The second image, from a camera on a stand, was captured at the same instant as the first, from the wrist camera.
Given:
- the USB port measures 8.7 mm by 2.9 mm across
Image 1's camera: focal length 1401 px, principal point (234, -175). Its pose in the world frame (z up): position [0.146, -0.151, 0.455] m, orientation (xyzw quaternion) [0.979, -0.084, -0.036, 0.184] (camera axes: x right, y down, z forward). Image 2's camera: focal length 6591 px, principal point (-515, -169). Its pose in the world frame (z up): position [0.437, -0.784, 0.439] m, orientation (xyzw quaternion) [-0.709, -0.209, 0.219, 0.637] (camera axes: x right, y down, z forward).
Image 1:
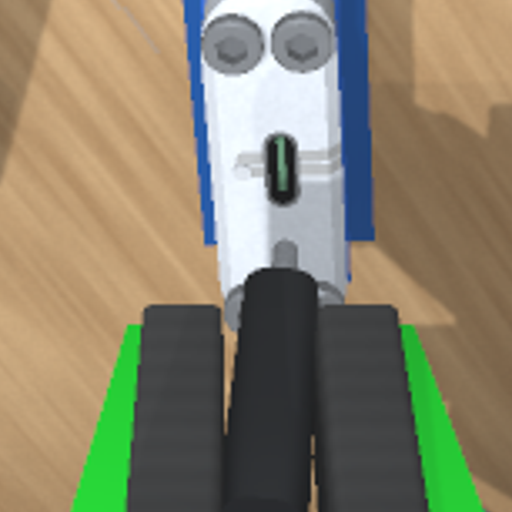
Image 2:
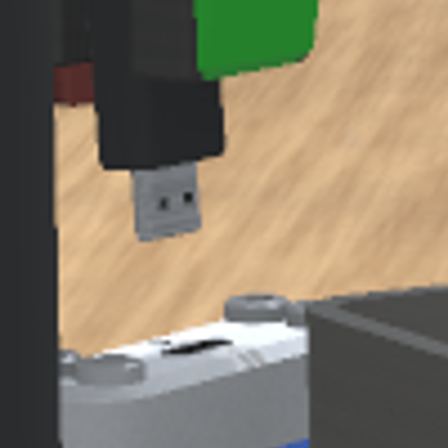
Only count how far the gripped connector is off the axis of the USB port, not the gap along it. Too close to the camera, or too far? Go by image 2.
Too close.
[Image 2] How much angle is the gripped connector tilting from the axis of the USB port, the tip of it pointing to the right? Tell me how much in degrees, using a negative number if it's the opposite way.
2
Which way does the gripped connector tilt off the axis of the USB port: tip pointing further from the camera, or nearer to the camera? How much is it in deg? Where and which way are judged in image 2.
2° nearer
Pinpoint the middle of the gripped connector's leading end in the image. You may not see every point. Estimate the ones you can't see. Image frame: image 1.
(285, 271)
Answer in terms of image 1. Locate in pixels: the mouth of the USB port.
(281, 170)
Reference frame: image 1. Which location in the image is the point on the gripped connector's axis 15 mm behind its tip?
(276, 380)
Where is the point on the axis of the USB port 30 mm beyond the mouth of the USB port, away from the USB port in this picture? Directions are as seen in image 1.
(279, 373)
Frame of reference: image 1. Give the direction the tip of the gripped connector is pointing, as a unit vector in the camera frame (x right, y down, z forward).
[0.09, -0.37, 0.93]
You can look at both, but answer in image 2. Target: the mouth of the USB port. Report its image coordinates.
(196, 347)
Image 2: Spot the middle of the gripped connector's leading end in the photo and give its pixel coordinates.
(169, 235)
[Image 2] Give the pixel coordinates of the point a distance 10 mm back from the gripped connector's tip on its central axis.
(160, 130)
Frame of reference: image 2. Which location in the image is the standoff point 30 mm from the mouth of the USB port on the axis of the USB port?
(185, 35)
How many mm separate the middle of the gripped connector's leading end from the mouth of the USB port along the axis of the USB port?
11.5 mm
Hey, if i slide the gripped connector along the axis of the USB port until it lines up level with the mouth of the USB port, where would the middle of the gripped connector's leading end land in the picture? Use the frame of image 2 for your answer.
(173, 354)
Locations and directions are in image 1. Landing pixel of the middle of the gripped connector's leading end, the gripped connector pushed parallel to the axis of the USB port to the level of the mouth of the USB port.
(286, 201)
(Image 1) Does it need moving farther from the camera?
No.
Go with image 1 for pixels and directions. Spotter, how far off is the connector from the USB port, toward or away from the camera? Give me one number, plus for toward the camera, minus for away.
-4.1 mm
